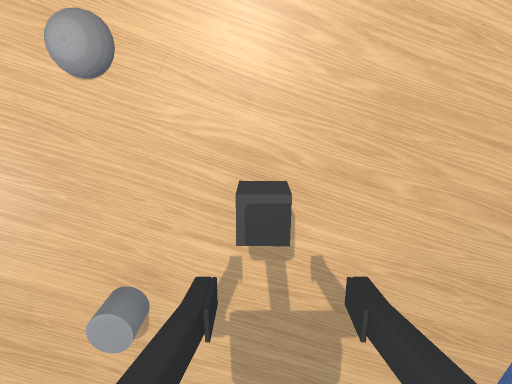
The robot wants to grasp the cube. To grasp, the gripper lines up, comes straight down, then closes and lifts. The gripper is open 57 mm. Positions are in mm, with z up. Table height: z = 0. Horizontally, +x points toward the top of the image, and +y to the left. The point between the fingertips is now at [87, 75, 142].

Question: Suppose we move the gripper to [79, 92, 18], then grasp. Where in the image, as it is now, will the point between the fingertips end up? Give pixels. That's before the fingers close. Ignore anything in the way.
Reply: [250, 212]

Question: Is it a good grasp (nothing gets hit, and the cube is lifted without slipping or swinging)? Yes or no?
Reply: No
